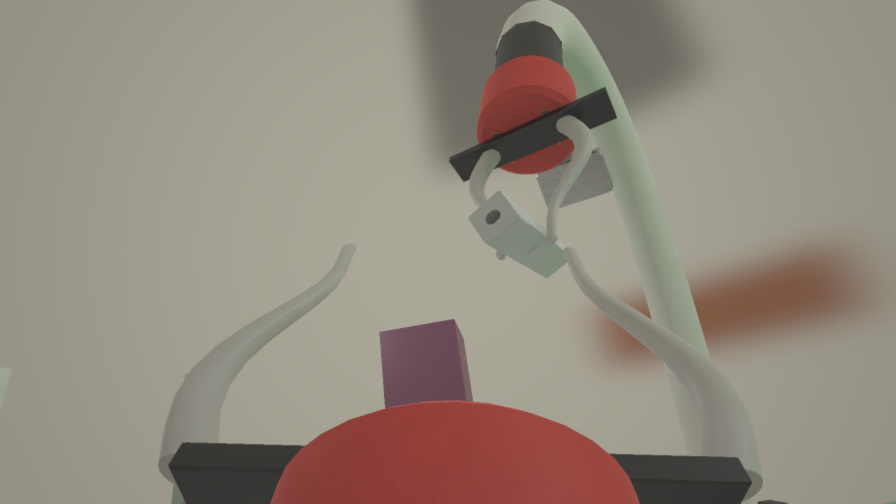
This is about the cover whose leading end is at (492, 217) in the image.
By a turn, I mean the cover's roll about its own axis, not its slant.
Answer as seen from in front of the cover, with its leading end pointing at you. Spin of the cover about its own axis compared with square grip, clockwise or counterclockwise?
counterclockwise
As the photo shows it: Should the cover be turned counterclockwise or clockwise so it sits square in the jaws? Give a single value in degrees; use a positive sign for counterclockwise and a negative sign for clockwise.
-24
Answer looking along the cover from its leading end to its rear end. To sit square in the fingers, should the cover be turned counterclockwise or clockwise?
clockwise
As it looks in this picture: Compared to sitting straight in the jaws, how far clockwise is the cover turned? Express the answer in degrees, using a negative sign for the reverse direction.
-24
